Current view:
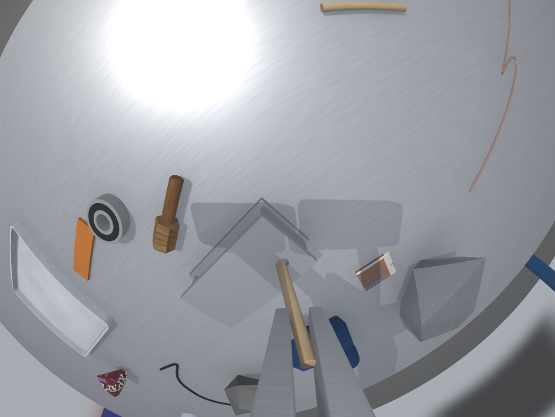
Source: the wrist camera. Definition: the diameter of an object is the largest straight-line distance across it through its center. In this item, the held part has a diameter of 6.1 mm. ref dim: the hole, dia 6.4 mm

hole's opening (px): [283, 263]
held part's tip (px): [280, 264]
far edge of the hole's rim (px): [283, 267]
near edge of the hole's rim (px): [282, 258]
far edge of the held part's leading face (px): [281, 268]
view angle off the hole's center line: 37 deg
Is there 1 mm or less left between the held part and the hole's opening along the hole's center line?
yes
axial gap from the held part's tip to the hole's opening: 1 mm
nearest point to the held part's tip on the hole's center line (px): [283, 264]
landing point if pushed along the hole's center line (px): [280, 264]
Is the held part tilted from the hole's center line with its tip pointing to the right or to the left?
left
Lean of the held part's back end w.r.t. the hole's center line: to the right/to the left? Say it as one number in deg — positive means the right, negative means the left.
4
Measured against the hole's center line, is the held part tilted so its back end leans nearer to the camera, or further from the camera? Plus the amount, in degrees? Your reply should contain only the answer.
1 deg further
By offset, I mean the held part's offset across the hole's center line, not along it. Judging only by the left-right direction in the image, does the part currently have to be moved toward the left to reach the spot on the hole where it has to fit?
No
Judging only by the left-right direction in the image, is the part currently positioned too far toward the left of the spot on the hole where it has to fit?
Yes
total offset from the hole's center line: 1 mm
